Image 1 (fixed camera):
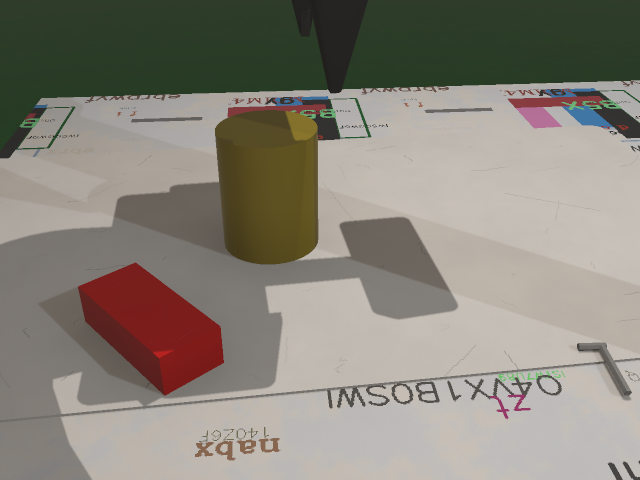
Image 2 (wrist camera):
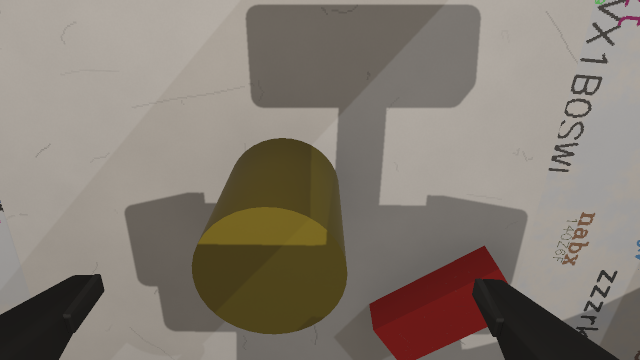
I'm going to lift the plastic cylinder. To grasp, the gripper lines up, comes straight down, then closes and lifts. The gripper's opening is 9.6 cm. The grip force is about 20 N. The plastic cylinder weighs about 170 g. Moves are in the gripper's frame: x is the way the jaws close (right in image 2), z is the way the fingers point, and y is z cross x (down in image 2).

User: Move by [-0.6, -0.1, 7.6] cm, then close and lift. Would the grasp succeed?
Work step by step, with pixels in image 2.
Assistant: Open fingertips: [172, 166] and [399, 168]
Their height above the table: 3.7 cm
Way in: clear.
The fingers overlap it by 3.6 cm from their tips.
They meet a corner or a slope.
That's too steep for friction to hold.
Answer: No.
